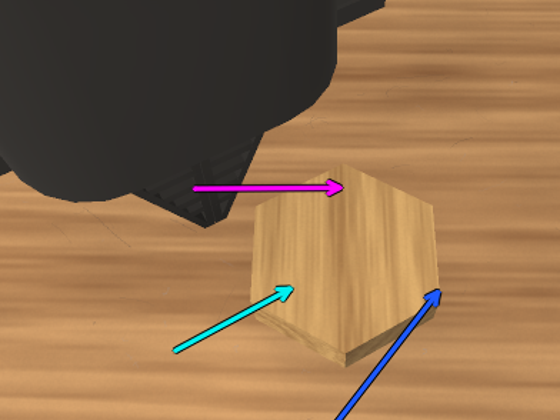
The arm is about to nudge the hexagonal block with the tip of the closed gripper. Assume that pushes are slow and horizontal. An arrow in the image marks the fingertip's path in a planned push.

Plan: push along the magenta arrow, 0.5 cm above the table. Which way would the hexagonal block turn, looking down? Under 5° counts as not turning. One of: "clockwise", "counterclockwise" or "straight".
clockwise

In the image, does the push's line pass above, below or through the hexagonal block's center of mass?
Above it

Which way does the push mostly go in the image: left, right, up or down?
right

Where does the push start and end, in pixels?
From (194, 188) to (340, 187)
